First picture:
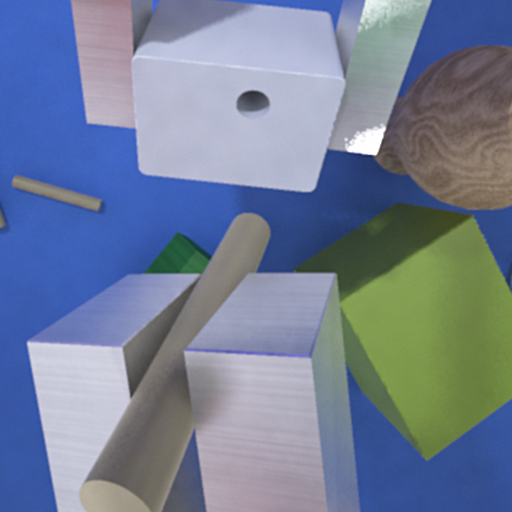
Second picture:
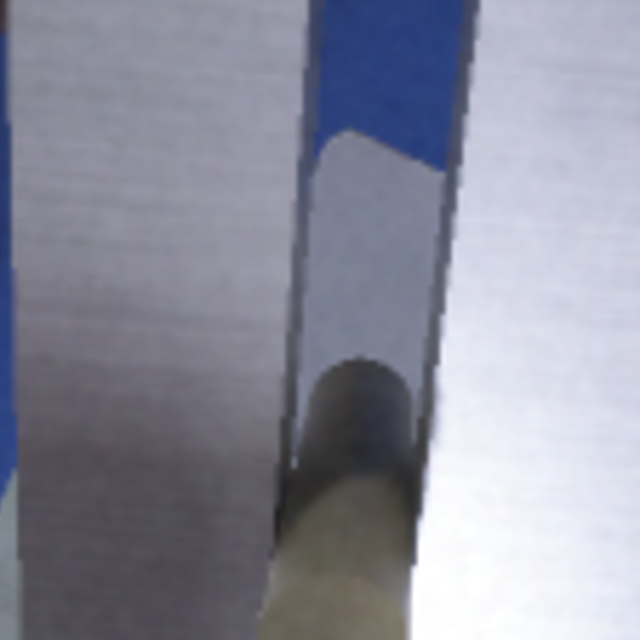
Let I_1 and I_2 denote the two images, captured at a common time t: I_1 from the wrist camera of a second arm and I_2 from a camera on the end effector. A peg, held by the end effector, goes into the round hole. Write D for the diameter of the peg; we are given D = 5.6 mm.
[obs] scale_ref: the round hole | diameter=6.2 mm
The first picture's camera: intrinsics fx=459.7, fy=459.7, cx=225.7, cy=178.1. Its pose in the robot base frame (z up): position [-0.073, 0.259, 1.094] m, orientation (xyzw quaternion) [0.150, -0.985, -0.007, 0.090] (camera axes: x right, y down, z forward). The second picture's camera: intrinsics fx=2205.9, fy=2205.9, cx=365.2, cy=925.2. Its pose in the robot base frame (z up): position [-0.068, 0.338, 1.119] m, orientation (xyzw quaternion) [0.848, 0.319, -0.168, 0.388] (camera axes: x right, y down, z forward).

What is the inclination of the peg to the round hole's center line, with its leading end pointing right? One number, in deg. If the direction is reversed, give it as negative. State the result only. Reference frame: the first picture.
12.3
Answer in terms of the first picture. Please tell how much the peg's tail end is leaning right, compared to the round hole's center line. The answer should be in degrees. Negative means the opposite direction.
-12.3
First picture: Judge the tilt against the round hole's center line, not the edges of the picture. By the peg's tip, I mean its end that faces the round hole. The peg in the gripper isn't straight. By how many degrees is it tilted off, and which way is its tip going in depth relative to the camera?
18.8°, tip away from the camera
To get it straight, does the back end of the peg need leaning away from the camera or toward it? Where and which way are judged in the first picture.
Away from the camera
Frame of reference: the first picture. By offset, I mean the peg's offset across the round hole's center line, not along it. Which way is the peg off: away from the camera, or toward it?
away
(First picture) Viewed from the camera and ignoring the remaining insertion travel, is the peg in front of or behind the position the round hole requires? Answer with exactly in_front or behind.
behind
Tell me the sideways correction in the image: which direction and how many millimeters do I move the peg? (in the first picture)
Left, 0.6 mm
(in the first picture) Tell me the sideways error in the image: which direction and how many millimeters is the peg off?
Right, 0.6 mm
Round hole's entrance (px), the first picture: [253, 104]
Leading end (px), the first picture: [250, 230]
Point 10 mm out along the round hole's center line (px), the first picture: [251, 138]
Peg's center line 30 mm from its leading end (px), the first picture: [164, 409]
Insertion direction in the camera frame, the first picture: [0.07, -0.68, 0.73]
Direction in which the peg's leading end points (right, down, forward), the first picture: [0.28, -0.39, 0.88]
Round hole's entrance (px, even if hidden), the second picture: [407, 517]
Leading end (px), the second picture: [360, 413]
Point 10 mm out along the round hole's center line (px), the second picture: [391, 497]
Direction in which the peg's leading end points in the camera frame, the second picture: [0.02, -0.43, 0.90]
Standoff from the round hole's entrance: 28.2 mm
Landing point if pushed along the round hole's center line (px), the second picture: [409, 485]
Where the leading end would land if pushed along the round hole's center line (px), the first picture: [256, 113]
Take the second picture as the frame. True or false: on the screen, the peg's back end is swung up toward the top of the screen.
False
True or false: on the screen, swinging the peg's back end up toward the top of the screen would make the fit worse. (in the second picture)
False
